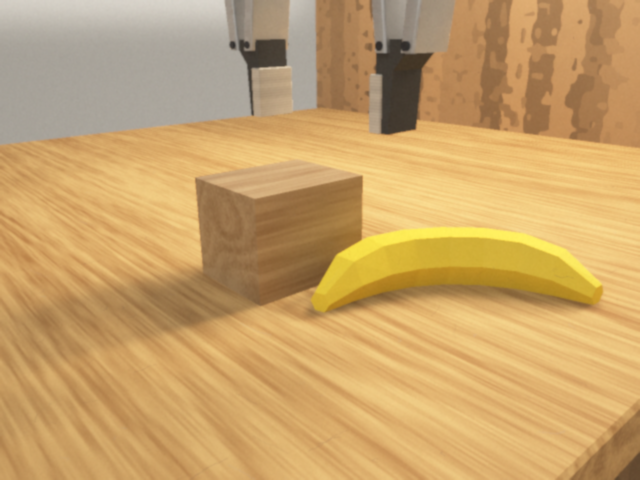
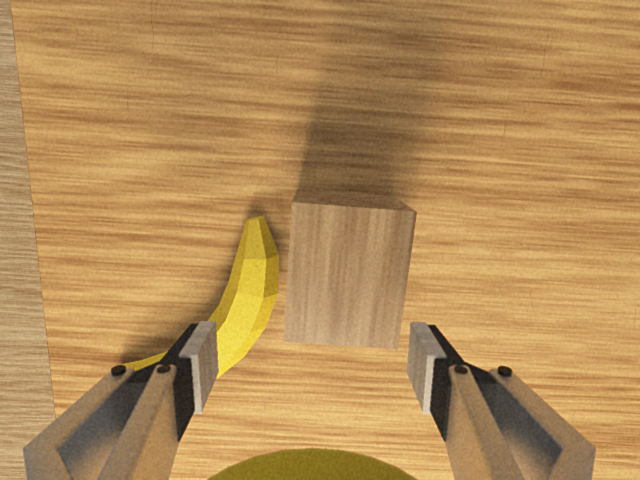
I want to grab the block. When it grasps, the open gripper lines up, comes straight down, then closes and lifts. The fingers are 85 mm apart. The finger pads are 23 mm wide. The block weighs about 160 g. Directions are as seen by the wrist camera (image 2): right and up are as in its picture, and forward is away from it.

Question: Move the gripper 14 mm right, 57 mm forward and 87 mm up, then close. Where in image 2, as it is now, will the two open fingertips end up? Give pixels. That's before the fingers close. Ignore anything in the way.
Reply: (266, 173) and (409, 175)

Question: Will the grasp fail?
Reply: Yes.

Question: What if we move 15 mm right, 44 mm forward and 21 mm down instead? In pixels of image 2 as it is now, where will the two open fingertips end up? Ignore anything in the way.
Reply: (266, 363) and (417, 363)

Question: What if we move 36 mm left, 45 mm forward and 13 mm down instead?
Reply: (174, 348) and (325, 349)
